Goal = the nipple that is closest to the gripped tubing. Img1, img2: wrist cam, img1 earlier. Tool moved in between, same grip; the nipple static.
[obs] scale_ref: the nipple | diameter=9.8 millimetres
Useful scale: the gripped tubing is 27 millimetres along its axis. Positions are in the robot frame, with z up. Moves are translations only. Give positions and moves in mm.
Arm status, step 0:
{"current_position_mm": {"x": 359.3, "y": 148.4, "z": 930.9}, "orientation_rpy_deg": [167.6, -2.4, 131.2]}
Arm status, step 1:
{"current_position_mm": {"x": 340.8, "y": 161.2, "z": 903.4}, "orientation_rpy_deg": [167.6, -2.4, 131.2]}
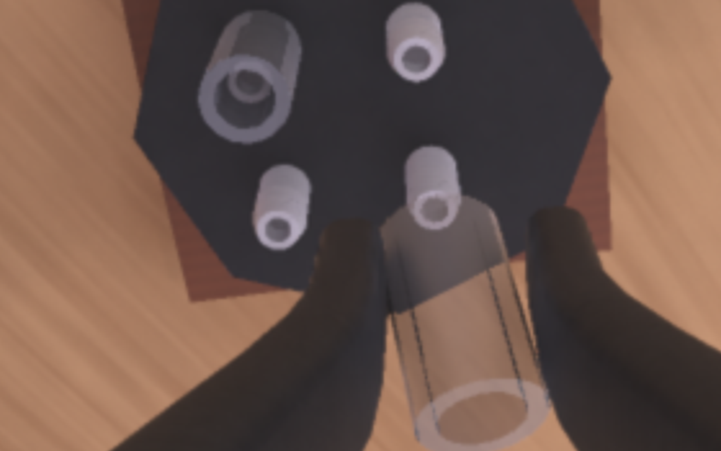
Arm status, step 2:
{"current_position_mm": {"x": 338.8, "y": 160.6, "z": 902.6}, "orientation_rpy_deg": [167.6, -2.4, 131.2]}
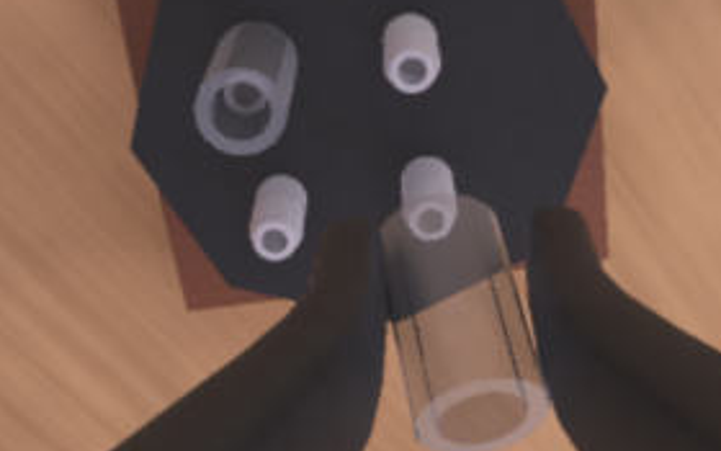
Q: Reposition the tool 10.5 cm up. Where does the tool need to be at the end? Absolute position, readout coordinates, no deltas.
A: {"x": 338.8, "y": 160.6, "z": 1007.6}
